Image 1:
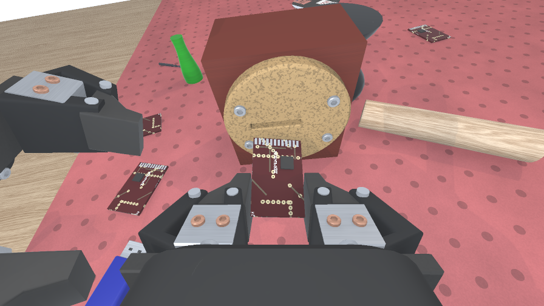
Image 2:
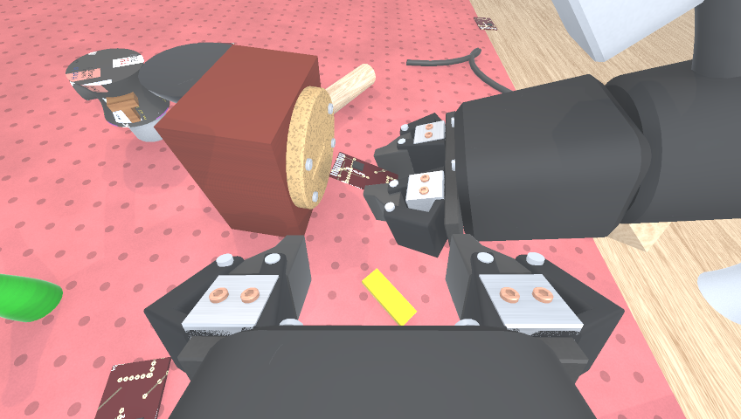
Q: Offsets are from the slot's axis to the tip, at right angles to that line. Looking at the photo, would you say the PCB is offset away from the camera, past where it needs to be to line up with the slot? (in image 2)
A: Yes
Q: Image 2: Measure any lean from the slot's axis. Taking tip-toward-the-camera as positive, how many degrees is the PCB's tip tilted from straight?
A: 8 degrees
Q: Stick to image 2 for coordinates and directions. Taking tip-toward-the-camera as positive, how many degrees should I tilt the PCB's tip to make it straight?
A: -8 degrees
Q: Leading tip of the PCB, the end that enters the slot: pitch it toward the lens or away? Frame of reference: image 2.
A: Away
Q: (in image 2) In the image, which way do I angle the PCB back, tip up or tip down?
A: Tip down
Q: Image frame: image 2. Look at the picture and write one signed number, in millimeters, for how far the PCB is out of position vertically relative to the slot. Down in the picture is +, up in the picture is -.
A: +1.3 mm
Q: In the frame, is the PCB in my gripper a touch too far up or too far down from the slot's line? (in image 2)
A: down
